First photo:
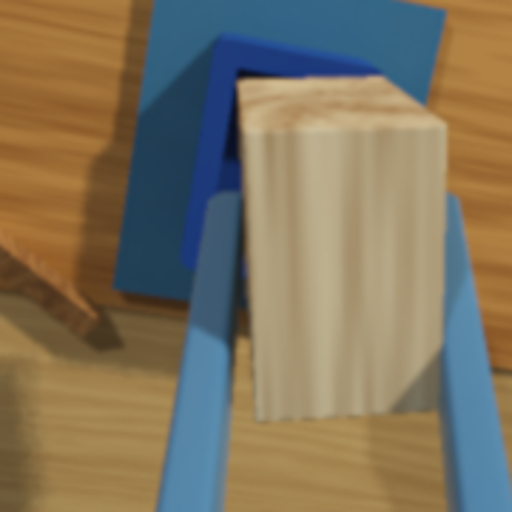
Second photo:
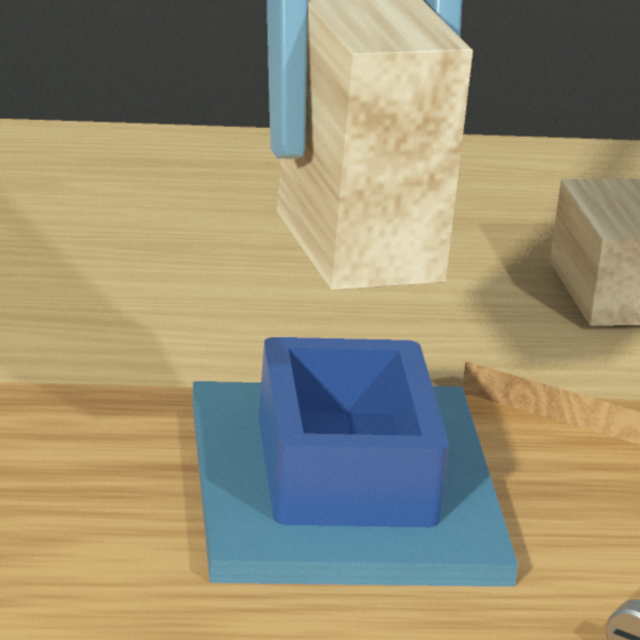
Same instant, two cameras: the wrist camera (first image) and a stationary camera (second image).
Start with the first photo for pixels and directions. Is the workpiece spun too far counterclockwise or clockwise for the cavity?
Counterclockwise
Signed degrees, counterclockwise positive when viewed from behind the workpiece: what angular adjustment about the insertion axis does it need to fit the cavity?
-12
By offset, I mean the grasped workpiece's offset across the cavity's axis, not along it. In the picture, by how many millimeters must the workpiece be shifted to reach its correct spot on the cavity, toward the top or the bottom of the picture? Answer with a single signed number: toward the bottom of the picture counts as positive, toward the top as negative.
+4.4 mm
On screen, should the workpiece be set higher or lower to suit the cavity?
lower
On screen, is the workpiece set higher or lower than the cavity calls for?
higher
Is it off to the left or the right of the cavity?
right
